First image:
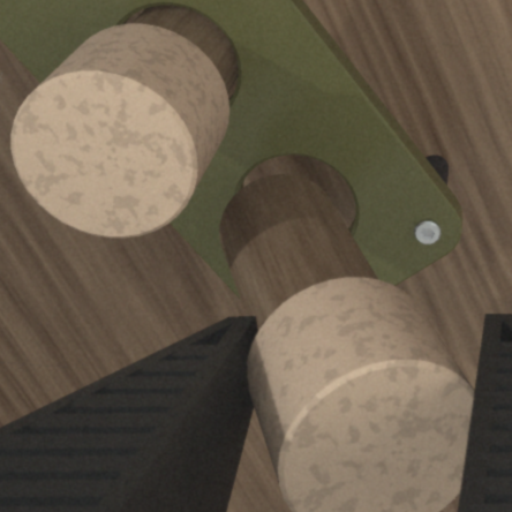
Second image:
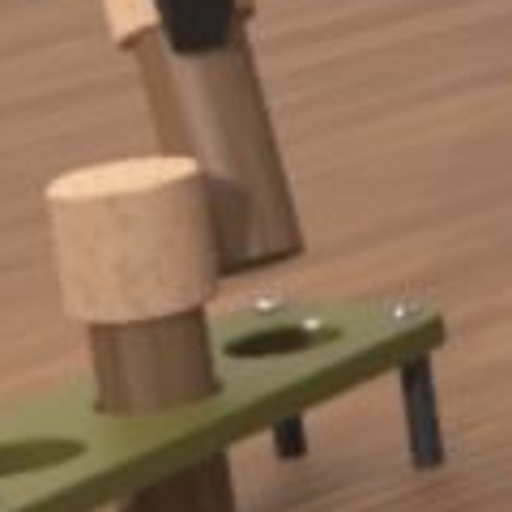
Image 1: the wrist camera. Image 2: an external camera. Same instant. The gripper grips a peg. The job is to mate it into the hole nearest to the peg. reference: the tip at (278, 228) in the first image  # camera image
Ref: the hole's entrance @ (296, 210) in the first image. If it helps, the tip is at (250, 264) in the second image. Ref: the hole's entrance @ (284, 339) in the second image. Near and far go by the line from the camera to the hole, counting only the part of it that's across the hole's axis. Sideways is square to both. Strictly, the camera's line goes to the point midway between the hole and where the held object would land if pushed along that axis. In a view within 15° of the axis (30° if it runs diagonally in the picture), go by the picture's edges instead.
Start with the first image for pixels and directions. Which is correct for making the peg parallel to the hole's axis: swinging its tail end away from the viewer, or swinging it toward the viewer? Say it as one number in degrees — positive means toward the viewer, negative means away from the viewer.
-9
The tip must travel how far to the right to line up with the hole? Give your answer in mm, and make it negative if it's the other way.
1.5
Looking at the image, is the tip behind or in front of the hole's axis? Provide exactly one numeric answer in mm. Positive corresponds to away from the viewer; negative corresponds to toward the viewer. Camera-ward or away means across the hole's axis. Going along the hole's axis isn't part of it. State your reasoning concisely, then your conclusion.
The first image: tip at (278, 228), hole at (296, 210)
The second image: tip at (250, 264), hole at (284, 339)
Let g be the gap along the axis, d the offset away from the first image's camera, and s the offset to the right in the first image
s ≈ -1.5 mm
In the first image it looks 3.2 mm out along the axis: 0.47 g + 0.88 d + 0.01 s = 3.2
In the second image it looks 11.9 mm out along the axis: 0.97 g - 0.03 d + 0.23 s = 11.9
Solving: g = 12.5 mm, d = -3.0 mm
=> -3.0
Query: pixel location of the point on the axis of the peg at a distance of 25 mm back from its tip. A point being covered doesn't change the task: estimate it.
(317, 309)
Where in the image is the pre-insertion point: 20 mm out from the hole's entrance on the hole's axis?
(273, 274)
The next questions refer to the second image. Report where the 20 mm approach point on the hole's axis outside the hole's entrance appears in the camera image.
(264, 211)
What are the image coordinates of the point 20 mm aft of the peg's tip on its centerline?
(216, 138)
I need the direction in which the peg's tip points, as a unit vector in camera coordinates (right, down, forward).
[0.29, 0.95, -0.14]
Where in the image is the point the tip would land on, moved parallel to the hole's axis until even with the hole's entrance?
(263, 344)
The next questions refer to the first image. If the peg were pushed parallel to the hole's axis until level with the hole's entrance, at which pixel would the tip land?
(292, 190)
